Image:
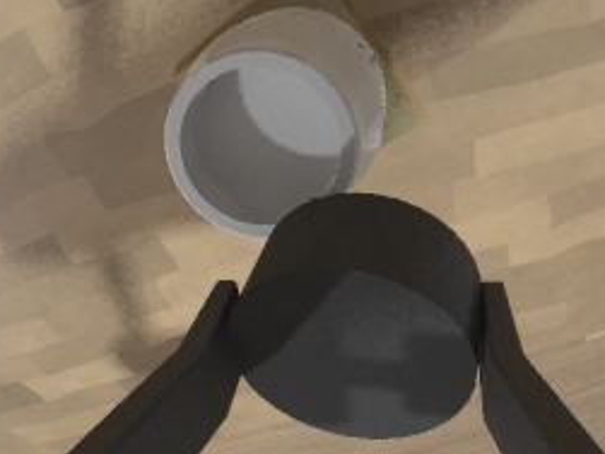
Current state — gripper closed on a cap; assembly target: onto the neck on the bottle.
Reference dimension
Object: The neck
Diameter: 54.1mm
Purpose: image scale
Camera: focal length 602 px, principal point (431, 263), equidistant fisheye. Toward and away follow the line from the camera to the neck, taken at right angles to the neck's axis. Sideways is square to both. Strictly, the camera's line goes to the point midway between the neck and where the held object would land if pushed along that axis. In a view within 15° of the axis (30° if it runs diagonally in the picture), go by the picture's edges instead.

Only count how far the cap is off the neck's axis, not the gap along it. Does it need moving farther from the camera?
No.

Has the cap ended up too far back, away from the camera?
Yes

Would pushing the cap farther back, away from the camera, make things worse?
Yes

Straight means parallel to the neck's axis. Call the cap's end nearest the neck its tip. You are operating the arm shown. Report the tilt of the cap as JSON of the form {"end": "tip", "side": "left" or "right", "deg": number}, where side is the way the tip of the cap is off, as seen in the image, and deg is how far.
{"end": "tip", "side": "right", "deg": 3.7}

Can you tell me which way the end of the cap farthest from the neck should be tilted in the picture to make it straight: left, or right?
Right

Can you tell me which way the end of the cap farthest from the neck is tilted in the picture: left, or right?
Left

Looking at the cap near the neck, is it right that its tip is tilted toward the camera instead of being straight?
Yes

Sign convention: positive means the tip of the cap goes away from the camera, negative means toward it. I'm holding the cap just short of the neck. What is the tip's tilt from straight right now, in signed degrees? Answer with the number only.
-12.4

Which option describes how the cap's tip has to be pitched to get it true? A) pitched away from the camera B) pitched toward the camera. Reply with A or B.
A

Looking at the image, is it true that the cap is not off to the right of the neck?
No
